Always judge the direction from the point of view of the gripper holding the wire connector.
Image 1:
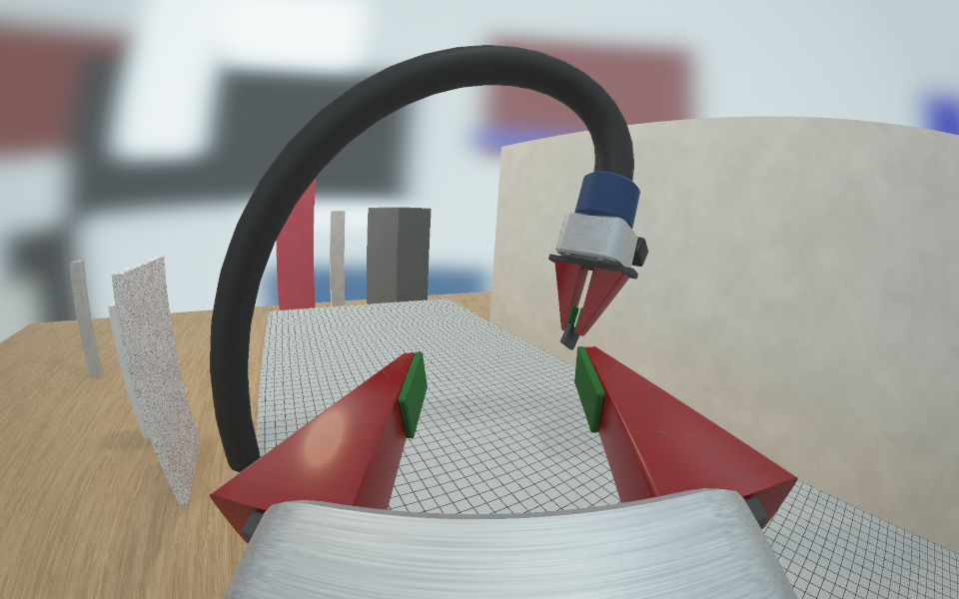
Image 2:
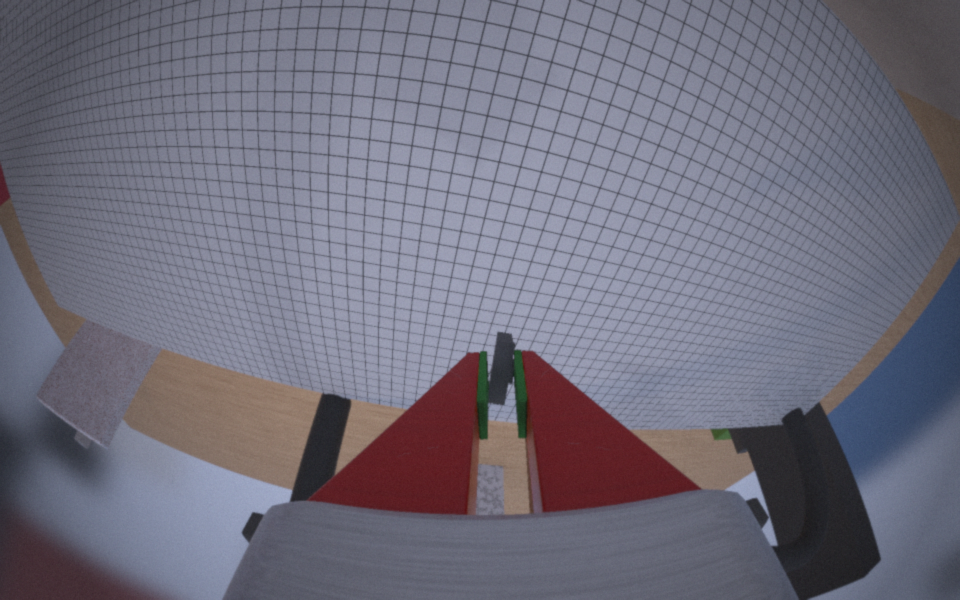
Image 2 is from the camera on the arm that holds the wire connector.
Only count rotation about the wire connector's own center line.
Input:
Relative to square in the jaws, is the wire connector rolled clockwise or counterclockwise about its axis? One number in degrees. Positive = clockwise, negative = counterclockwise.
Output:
11
